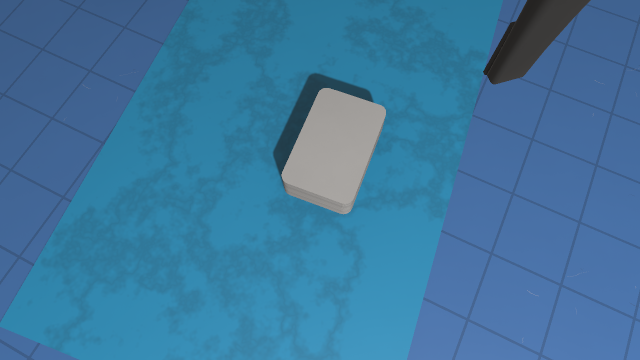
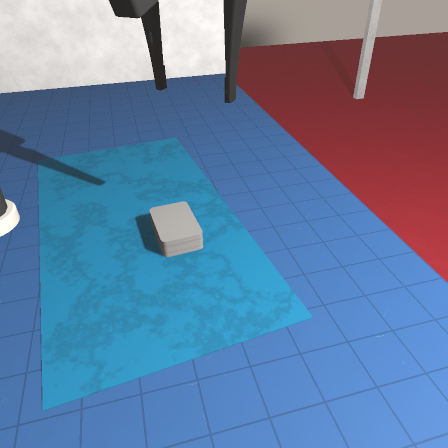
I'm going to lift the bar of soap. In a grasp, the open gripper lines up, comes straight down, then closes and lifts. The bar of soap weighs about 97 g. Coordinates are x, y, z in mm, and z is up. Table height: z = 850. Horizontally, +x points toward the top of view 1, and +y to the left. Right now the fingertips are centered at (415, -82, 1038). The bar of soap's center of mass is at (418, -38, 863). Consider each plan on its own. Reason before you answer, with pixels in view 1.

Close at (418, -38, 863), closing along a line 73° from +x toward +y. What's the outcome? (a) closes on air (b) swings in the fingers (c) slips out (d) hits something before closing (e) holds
Open fingertips: (278, 135) and (393, 166)
Their height above the table: 13 mm
Way in: clear.
The fingers overlap it by 12 mm from their tips.
Width at the pads: 56 mm
Once gripped, the pads press on it about 5° from head-on.
Weight: about 97 g
Center of mass: (334, 149), 1 mm horizontally from the middle of where it's gripped
The pads can hold that.
Answer: e

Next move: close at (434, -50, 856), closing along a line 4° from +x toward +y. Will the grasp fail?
Open fingertips: (343, 86) and (355, 190)
Their height above the table: 6 mm
Way in: a finger hits the bar of soap at (360, 181).
Answer: Yes

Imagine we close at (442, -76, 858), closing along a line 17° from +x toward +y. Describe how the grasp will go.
Open fingertips: (362, 79) and (401, 177)
Their height above the table: 8 mm
Way in: clear.
The fingers overlap it by 18 mm from their tips.
They meet a corner or a slope.
That's too steep for friction to hold.
Answer: It slips out as the fingers close.

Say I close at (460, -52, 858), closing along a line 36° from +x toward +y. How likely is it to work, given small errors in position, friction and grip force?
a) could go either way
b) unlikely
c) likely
Open fingertips: (318, 67) and (387, 147)
Their height above the table: 8 mm
Way in: clear.
The fingers overlap it by 17 mm from their tips.
They meet a corner or a slope.
That's too steep for friction to hold.
Answer: b
